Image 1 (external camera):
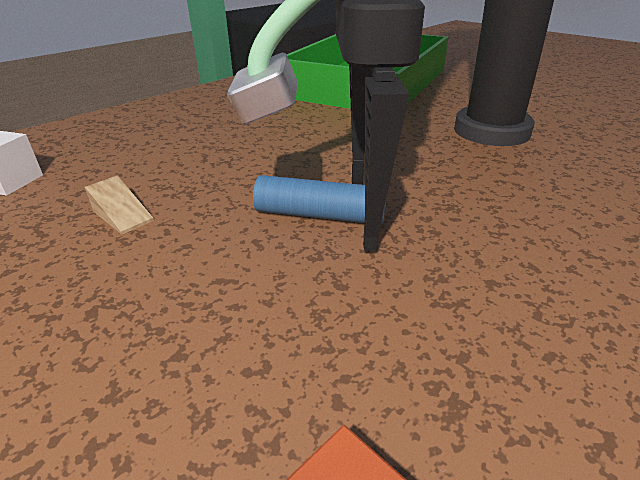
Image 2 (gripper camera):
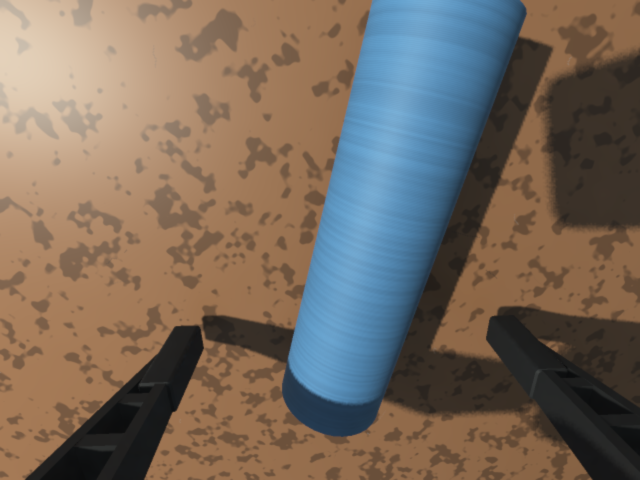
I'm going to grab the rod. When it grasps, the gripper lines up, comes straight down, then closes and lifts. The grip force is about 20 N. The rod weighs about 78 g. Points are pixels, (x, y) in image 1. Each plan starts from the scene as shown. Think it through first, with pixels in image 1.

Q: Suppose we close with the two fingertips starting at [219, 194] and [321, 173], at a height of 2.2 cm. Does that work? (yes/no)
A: Way in: clear.
The fingers overlap it by 1.0 cm from their tips.
They meet a corner or a slope.
That's too steep for friction to hold.
Answer: no

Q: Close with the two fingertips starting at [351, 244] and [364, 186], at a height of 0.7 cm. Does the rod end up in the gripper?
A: Way in: clear.
The fingers overlap it by 2.5 cm from their tips.
Width at the pads: 3.1 cm
Once gripped, the pads press on it head-on.
Weight: about 78 g
Center of mass: [320, 199], 3.3 cm horizontally from the middle of where it's gripped
The pads can hold that.
Answer: Yes.

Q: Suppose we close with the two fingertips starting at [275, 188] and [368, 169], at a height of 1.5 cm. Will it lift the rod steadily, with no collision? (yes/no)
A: Way in: a finger hits the rod at [267, 176].
Answer: no

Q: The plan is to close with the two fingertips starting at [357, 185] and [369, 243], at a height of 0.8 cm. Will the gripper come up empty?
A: Way in: clear.
The fingers overlap it by 2.4 cm from their tips.
Width at the pads: 3.3 cm
Once gripped, the pads press on it about 10° from head-on.
Weight: about 78 g
Center of mass: [320, 199], 3.7 cm horizontally from the middle of where it's gripped
The pads can hold that.
Answer: No.

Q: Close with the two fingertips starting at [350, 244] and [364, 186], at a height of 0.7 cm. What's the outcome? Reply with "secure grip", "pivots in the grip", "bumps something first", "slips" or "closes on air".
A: Way in: clear.
The fingers overlap it by 2.5 cm from their tips.
Width at the pads: 3.1 cm
Once gripped, the pads press on it head-on.
Weight: about 78 g
Center of mass: [320, 199], 3.3 cm horizontally from the middle of where it's gripped
The pads can hold that.
Answer: secure grip

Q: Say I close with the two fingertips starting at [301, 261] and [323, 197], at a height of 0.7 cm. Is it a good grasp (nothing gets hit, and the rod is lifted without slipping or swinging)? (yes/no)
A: Way in: clear.
The fingers overlap it by 2.5 cm from their tips.
Width at the pads: 3.1 cm
Once gripped, the pads press on it head-on.
Weight: about 78 g
Center of mass: [320, 199], 0.1 cm horizontally from the middle of where it's gripped
The pads can hold that.
Answer: yes
